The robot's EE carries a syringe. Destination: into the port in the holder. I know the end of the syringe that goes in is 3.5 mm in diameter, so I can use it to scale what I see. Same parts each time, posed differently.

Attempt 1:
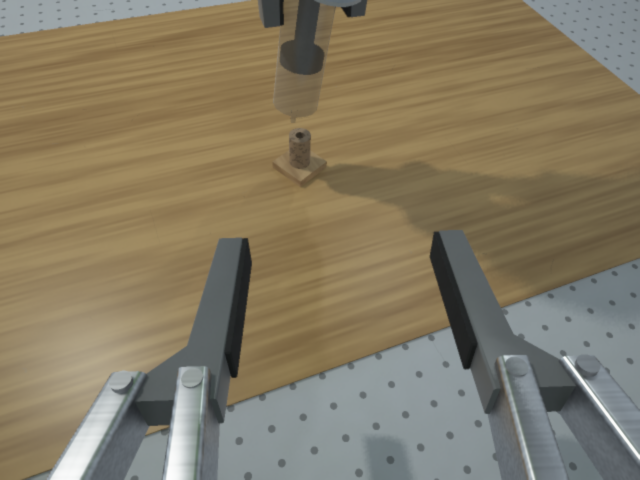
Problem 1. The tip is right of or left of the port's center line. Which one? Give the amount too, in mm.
left, 3.8 mm
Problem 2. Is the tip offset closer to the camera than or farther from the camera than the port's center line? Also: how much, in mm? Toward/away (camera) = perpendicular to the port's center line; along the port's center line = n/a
closer, 0.7 mm
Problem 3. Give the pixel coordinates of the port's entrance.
[299, 135]

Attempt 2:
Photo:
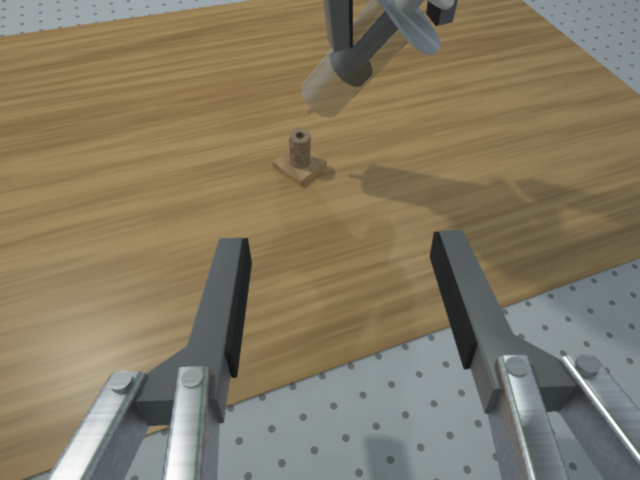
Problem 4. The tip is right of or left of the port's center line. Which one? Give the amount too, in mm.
right, 4.6 mm
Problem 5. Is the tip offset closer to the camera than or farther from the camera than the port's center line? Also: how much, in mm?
farther, 1.0 mm
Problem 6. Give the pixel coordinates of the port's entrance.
[299, 135]

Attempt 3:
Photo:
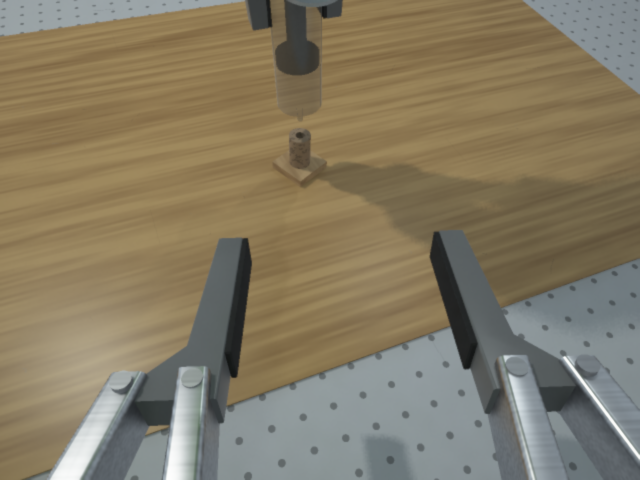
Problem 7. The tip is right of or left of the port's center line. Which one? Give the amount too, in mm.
right, 0.2 mm
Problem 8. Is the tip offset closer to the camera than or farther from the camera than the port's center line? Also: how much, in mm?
farther, 1.4 mm
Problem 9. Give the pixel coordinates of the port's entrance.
[299, 135]

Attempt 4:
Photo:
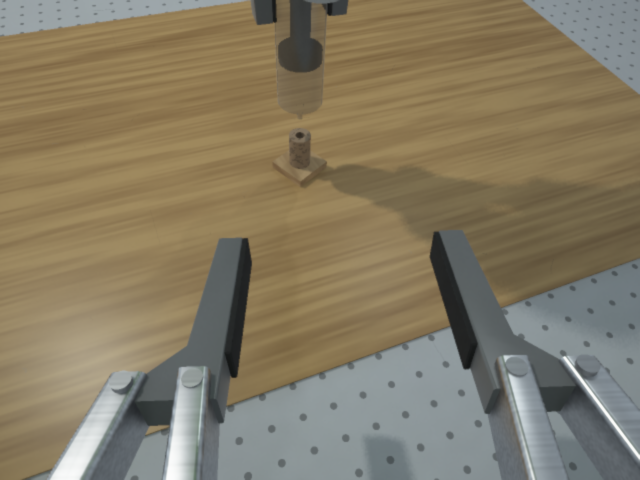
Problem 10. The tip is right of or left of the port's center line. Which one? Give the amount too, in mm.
0.0 mm
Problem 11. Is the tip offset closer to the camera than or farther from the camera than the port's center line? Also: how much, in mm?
0.0 mm
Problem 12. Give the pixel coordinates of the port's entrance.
[299, 135]

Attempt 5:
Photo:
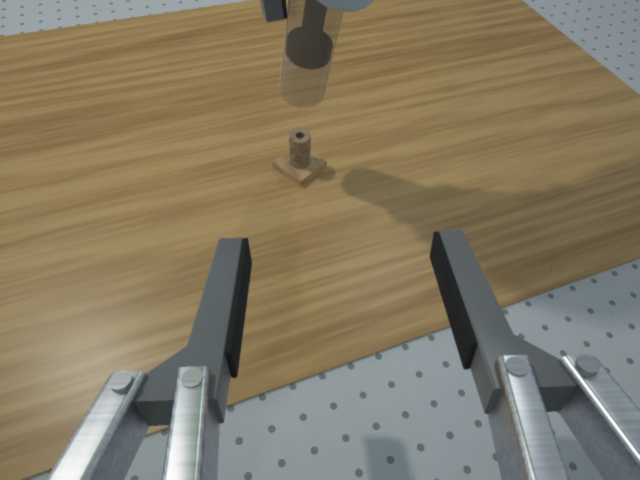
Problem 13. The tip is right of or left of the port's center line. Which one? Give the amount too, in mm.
left, 0.4 mm
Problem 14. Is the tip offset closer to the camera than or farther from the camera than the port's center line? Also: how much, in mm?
farther, 0.2 mm
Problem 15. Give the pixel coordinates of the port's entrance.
[299, 135]

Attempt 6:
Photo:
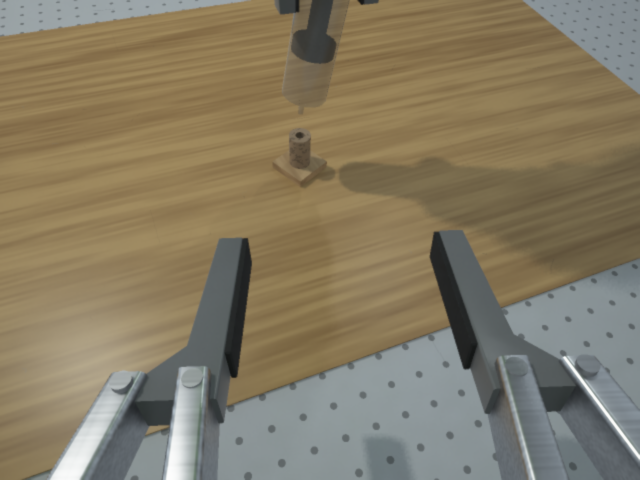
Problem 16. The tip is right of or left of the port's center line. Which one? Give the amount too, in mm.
right, 0.2 mm
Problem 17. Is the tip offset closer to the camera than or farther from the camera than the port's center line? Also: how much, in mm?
farther, 1.1 mm
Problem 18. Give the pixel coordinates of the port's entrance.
[299, 135]

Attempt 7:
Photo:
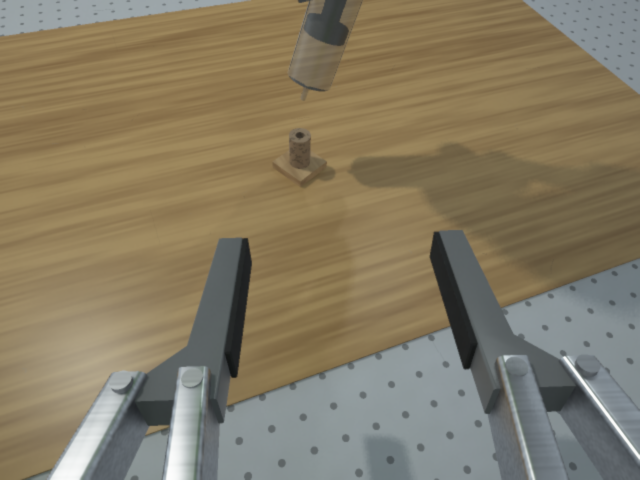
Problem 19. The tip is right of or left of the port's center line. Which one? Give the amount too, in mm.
right, 1.3 mm
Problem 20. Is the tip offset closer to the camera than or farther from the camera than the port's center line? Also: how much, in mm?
farther, 4.8 mm
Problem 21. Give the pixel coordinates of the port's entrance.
[299, 135]

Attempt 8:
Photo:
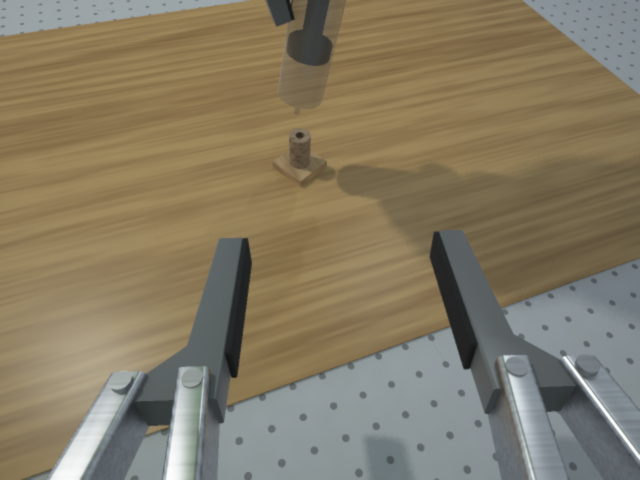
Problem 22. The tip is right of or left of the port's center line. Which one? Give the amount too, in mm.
left, 1.8 mm
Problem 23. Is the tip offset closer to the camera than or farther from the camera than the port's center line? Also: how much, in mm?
closer, 0.5 mm
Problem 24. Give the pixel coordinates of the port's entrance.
[299, 135]
